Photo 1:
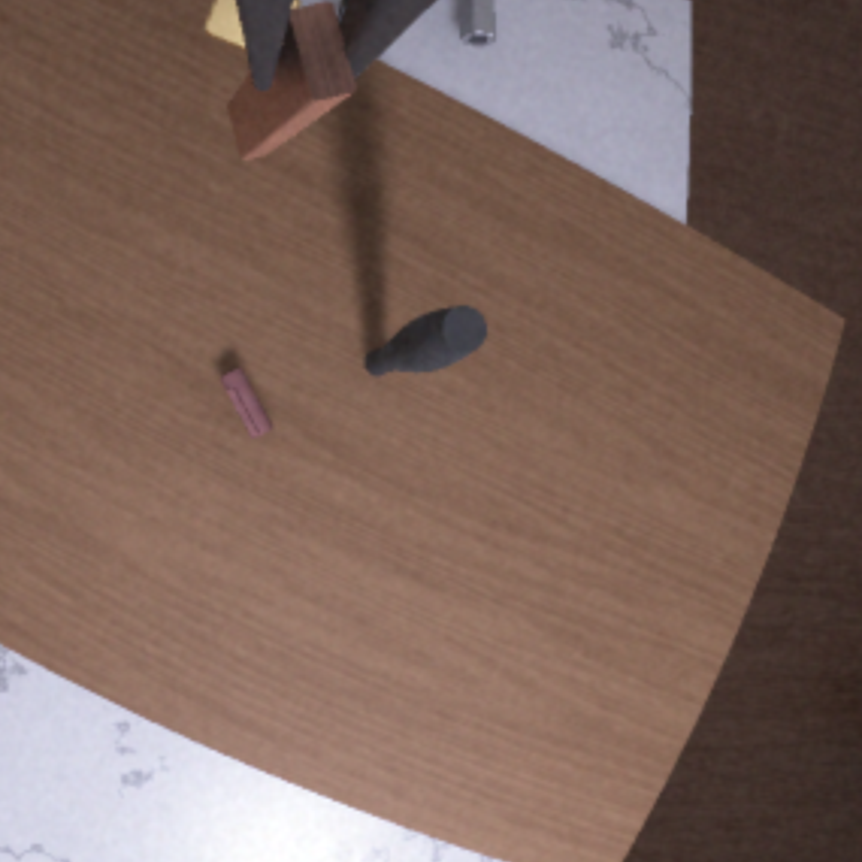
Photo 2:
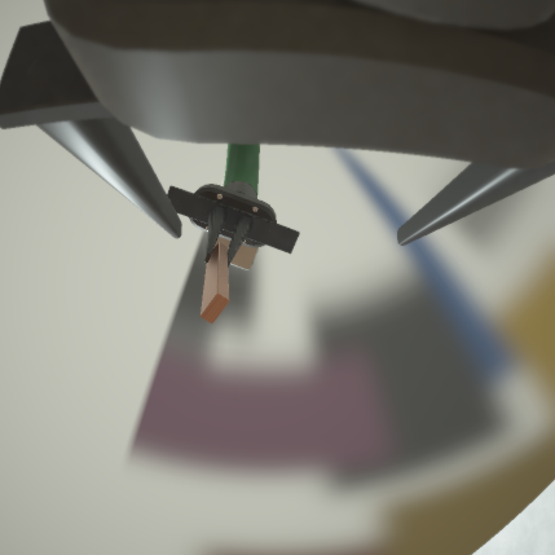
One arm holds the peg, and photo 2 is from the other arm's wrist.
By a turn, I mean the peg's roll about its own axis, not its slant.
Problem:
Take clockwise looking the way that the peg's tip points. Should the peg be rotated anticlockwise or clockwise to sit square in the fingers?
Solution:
Clockwise

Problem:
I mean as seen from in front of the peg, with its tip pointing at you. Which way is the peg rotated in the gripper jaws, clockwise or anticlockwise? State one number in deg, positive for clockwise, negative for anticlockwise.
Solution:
15.8

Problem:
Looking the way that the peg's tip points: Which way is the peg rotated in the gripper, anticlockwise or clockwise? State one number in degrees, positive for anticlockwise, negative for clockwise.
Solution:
15.8

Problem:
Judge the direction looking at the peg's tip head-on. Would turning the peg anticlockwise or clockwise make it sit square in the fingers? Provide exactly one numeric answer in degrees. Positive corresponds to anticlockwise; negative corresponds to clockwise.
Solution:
15.8
